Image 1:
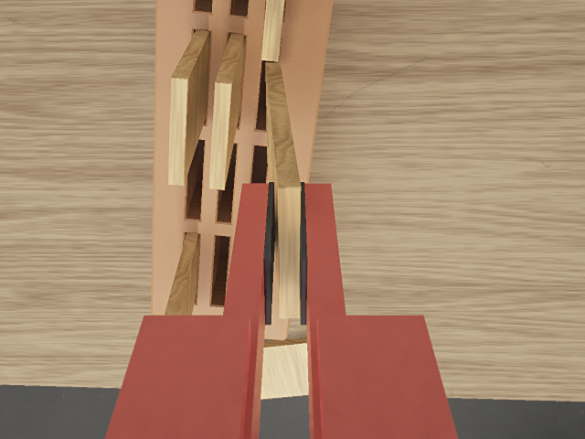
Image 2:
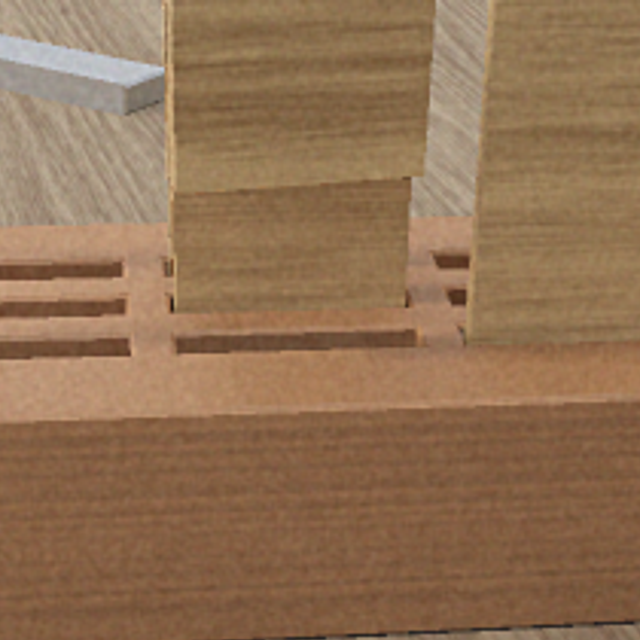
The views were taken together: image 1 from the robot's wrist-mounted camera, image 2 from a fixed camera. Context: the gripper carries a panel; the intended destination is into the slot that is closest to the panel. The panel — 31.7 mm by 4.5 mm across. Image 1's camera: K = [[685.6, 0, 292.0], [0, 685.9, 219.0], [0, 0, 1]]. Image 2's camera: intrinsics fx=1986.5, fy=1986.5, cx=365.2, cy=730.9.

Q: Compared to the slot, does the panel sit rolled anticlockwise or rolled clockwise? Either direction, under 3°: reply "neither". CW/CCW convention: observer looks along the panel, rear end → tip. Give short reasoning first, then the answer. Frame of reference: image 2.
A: Across its tip, its midline runs from [172, 187] to [419, 169]
Matched to the slot, that would run from [171, 180] to [422, 175]
So it's rolled about 6° anticlockwise
Final answer: anticlockwise

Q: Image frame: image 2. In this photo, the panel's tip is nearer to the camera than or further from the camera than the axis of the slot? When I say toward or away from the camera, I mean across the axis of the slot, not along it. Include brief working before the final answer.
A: Image 2: tip at [297, 178], slot at [298, 338]
Image 1: tip at [273, 112], slot at [267, 86]
Let g be the gap along the axis, d the offset away from image 2's camera, and s the offset to the right in image 2
s ≈ -0.5 mm
In image 2 it looks 19.7 mm out along the axis: 0.89 g + 0.45 d = 19.7
In image 1 it looks 2.7 mm across the axis (right is positive): -0.99 d + 0.11 s = 2.7
Solving: g = 23.5 mm, d = -2.8 mm
Final answer: nearer

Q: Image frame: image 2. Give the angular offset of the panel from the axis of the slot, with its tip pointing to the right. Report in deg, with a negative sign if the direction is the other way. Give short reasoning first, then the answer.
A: Tip at [297, 178]
20 mm back along its center line: [301, 21]
If it were straight, that would be at [300, 17]
The difference has a component of 1.0 px to the right
At about 8.42 px/mm, that's 1.0 / 8.42 = 0.1 mm
Its rear end leans asin(0.1 / 20) = 0° that way
Final answer: 0

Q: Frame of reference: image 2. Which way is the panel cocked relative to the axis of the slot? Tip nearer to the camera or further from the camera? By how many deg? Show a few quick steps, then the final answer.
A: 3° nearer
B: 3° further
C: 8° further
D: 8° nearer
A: If it were straight, the panel would be seen about 67° from end-on
It's seen about 64° from end-on
Its rear end leans 67 - 64 = 3° nearer to the camera, so its tip points further from the camera
Final answer: B
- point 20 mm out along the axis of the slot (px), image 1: [265, 105]
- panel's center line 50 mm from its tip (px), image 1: [281, 180]
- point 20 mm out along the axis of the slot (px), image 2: [301, 196]
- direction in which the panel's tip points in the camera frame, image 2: [-0.04, 0.75, 0.66]
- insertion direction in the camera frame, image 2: [-0.04, 0.79, 0.62]
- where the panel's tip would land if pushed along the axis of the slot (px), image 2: [295, 348]
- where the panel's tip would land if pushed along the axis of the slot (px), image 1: [275, 89]

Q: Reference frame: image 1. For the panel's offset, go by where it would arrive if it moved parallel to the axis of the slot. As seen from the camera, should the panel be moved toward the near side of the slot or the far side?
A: near

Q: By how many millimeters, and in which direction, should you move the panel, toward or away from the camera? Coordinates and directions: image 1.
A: 0.8 mm toward the camera
